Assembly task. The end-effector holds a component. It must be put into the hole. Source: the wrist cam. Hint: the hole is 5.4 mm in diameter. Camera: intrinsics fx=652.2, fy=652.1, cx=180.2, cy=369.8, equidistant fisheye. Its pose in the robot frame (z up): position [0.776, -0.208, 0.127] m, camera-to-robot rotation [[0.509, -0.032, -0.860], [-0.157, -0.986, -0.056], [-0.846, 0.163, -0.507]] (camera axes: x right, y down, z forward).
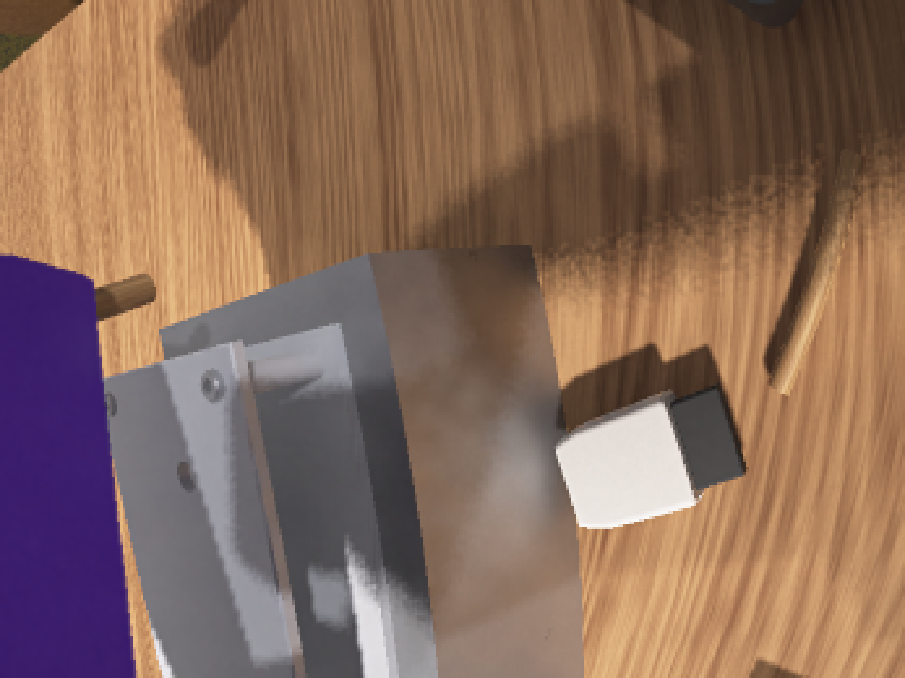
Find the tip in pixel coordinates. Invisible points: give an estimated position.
(146, 288)
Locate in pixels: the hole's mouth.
(186, 476)
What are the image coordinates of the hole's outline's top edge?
(182, 460)
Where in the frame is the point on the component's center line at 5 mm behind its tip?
(120, 297)
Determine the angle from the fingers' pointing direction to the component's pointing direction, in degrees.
52°
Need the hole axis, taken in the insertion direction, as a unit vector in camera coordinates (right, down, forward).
[0.85, -0.16, 0.51]
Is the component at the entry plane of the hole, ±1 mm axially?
no
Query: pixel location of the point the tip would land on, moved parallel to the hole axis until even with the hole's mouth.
(167, 285)
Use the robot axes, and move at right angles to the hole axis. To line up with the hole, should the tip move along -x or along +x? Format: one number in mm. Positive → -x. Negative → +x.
+3.8
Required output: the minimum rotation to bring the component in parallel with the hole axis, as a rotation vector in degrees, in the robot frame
[-10, -6, 0]
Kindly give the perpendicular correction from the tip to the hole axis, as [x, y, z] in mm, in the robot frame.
[-3.8, -31.1, 0.0]
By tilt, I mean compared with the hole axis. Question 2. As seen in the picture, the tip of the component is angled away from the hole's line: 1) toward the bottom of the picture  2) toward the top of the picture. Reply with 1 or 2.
2
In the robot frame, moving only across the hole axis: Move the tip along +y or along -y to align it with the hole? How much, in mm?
-y, 31.1 mm
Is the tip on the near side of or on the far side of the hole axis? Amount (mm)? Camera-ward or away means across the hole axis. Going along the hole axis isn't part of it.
near side, 6.5 mm
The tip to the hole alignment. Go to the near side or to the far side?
far side
